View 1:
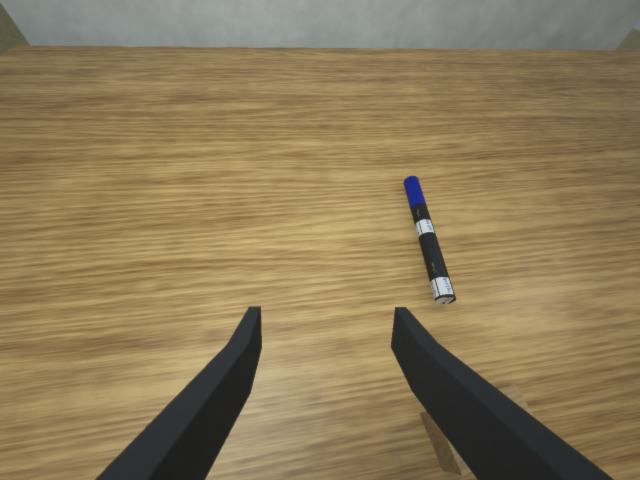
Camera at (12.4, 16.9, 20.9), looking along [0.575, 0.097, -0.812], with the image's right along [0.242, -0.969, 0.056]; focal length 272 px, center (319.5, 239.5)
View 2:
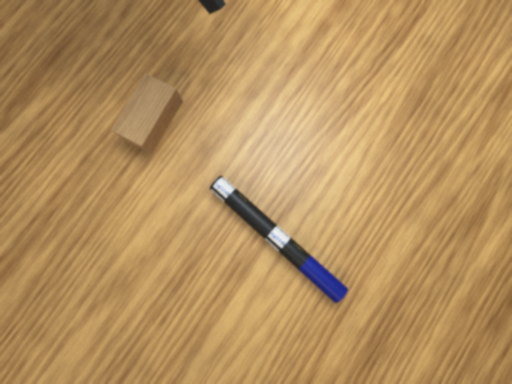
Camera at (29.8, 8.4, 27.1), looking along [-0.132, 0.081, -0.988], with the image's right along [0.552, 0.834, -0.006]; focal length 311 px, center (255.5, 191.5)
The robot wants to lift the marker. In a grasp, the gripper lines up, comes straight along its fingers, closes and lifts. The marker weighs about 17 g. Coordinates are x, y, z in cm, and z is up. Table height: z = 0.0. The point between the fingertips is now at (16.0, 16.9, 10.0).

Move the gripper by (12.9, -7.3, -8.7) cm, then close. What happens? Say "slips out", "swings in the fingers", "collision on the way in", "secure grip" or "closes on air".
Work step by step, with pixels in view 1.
Open fingertips: (402, 242) and (459, 243)
Their height above the table: 1.3 cm
Way in: clear.
The fingers overlap it by 1.6 cm from their tips.
Width at the pads: 1.5 cm
Once gripped, the pads press on it head-on.
Weight: about 17 g
Center of mass: (425, 231)
The pads can hold that.
Answer: secure grip

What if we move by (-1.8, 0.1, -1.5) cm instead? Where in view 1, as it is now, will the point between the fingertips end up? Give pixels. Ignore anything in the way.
(313, 382)

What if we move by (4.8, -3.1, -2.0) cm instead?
(399, 269)

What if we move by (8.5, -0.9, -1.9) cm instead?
(369, 211)

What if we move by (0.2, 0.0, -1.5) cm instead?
(326, 333)
